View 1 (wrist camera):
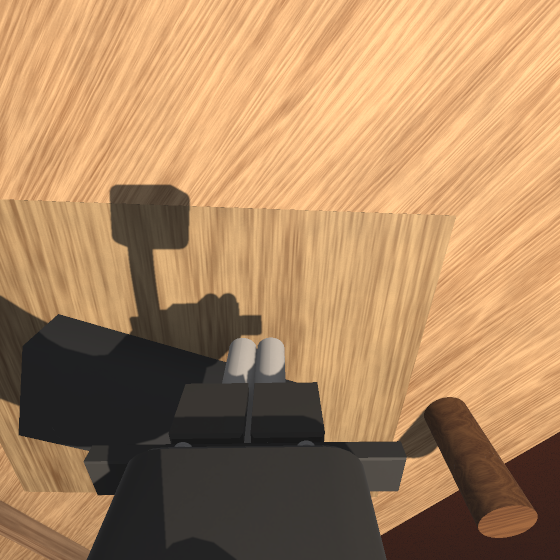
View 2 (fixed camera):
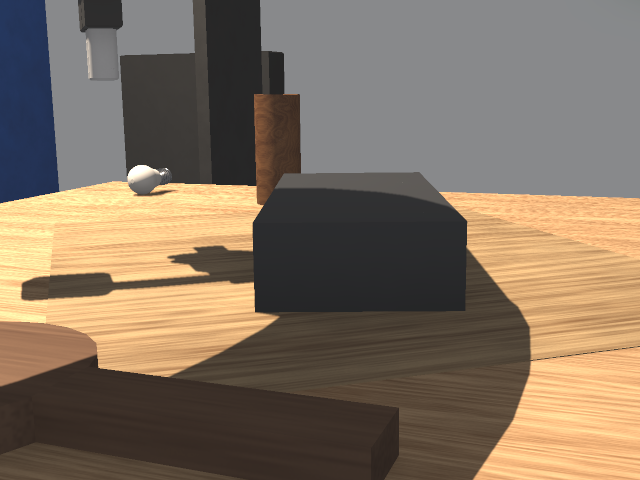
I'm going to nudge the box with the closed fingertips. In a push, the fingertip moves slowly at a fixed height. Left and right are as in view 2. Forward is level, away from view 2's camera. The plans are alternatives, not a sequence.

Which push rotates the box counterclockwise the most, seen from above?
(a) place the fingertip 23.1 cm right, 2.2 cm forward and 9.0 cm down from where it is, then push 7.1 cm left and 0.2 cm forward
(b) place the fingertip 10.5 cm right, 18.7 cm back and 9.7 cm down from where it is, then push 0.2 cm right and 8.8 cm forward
(a)
